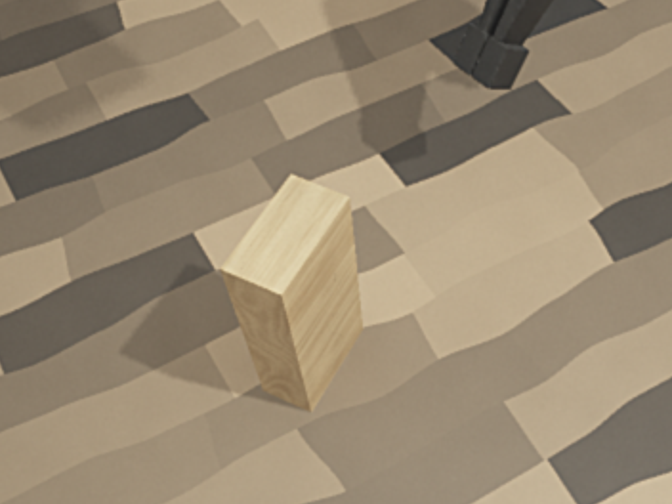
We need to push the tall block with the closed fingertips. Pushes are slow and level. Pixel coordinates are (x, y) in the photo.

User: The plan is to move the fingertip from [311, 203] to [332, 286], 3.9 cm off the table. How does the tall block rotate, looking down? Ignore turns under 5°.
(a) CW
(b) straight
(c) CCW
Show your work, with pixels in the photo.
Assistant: In the photo, it goes mostly down.
The center of mass is at [302, 303].
The push's line passes right of the center of mass.
Pushing down, right of the center of mass, turns it clockwise.
Answer: a
